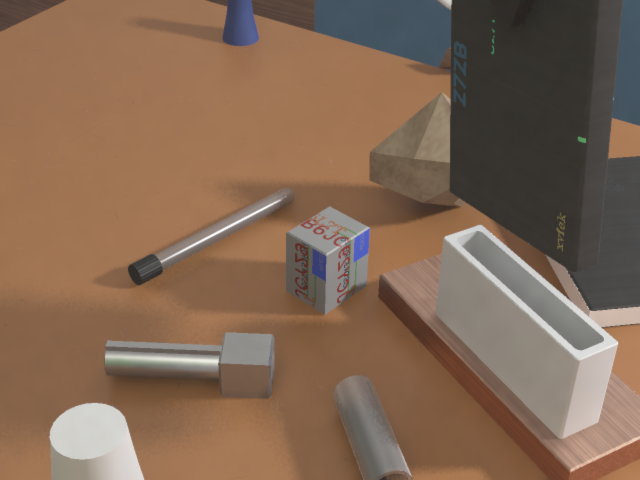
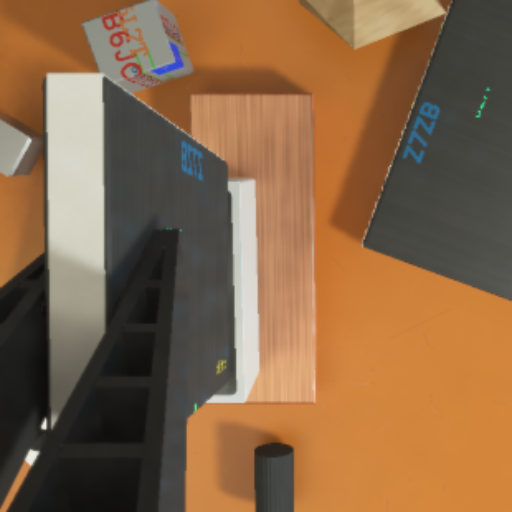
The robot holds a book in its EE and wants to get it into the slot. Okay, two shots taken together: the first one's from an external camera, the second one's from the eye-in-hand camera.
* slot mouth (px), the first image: (525, 286)
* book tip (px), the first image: (518, 225)
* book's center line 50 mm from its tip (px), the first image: (525, 95)
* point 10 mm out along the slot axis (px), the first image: (529, 264)
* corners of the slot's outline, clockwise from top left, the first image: (453, 238), (479, 229), (607, 340), (578, 351)
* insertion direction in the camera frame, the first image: [-0.02, 0.80, 0.59]
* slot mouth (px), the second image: (216, 294)
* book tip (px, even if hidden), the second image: (210, 272)
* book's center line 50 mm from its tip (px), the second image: (170, 276)
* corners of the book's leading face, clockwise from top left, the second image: (193, 161), (226, 161), (227, 383), (195, 383)
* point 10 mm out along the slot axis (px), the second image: (210, 299)
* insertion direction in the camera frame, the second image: [-0.01, -0.16, 0.99]
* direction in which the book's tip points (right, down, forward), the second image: [0.00, -0.03, 1.00]
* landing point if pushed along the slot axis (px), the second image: (221, 264)
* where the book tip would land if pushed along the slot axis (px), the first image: (511, 268)
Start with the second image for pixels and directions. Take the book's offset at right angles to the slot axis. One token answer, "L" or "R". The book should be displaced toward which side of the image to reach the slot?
L
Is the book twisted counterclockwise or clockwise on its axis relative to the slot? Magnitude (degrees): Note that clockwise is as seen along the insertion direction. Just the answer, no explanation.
0.0°
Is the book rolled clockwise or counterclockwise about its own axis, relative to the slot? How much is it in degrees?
0.0°
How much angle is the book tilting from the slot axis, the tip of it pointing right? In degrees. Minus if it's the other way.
0.6
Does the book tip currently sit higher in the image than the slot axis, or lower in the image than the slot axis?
higher
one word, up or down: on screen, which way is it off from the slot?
up
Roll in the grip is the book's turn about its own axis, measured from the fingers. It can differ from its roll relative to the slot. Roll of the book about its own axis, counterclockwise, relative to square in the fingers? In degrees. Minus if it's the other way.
0.0
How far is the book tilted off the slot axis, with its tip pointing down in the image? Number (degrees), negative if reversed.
7.3
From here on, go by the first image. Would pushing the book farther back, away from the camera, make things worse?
Yes
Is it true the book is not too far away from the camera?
No
